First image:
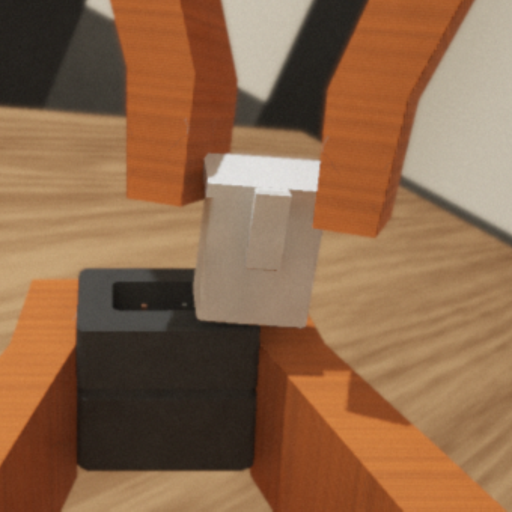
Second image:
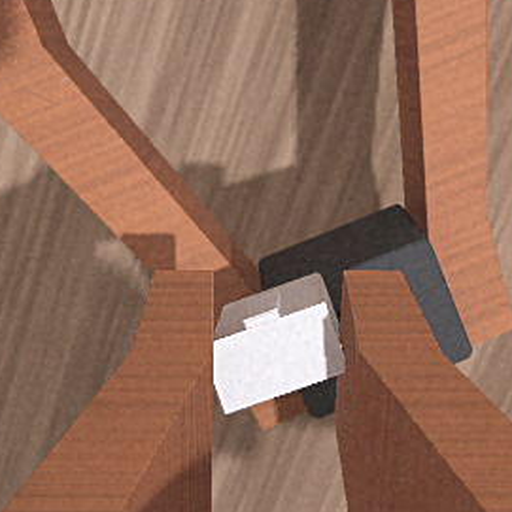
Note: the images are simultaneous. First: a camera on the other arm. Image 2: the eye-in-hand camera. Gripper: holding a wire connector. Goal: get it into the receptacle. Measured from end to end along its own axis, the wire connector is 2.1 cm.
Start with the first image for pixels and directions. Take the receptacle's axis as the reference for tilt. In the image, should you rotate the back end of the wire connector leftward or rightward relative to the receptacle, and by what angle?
Leftward, 5°
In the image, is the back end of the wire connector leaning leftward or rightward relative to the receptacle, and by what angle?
Rightward, 5°
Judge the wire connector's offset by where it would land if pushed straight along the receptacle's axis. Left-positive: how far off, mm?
-12.0 mm
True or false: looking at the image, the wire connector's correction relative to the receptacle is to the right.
False
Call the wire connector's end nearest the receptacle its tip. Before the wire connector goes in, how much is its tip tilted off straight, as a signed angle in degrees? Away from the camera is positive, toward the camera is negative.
+6°
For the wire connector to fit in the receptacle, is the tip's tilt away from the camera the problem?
Yes
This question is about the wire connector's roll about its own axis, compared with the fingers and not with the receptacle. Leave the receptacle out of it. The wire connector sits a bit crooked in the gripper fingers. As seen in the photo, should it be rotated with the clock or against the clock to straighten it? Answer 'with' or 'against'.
with
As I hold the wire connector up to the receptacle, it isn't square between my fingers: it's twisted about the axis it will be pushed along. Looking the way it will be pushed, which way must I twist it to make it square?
Clockwise
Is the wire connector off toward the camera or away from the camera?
toward the camera
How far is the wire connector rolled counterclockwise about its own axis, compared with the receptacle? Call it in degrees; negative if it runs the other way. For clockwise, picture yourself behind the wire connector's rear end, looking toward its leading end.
-1
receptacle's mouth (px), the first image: (164, 295)
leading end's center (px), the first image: (248, 307)
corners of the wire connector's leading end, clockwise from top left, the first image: (192, 286), (296, 293), (306, 329), (196, 321)
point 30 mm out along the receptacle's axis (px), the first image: (168, 100)
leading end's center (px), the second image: (280, 316)
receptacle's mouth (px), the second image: (370, 330)
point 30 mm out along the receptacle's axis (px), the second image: (407, 414)
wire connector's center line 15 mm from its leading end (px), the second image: (276, 345)
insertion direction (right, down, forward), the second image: [-0.04, -0.08, 1.00]
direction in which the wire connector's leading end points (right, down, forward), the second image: [0.07, 0.00, 1.00]
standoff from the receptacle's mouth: 0.0022 m
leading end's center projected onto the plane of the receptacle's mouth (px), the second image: (279, 311)
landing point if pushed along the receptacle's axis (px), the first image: (247, 321)
